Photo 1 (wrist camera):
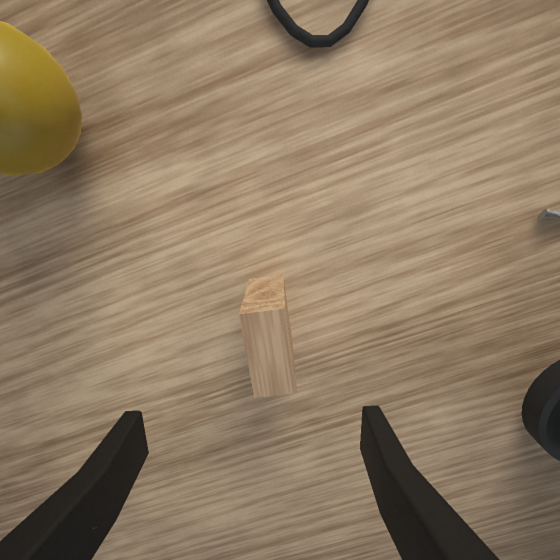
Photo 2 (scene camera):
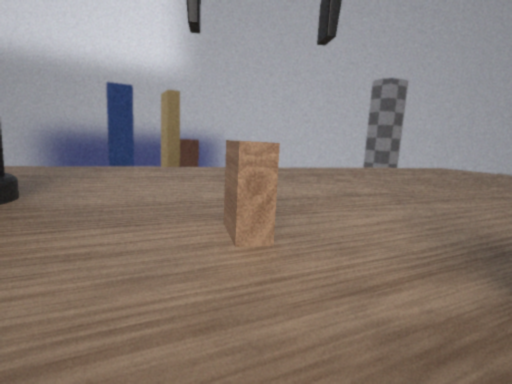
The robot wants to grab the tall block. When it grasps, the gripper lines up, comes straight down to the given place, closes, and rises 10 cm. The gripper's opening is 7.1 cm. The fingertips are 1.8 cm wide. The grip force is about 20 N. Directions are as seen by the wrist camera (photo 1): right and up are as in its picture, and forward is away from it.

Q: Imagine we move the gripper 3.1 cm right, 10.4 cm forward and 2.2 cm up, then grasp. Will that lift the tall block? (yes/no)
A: no

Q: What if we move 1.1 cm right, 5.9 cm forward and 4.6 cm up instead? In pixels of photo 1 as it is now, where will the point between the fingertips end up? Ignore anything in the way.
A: (283, 286)

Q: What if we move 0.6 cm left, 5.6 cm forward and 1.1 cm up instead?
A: (250, 357)

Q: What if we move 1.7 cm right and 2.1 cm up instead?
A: (305, 368)

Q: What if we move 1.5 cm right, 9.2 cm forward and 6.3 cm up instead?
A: (289, 258)

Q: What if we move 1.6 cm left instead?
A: (204, 430)

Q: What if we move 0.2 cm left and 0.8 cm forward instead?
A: (250, 420)

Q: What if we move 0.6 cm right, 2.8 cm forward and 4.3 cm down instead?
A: (272, 501)
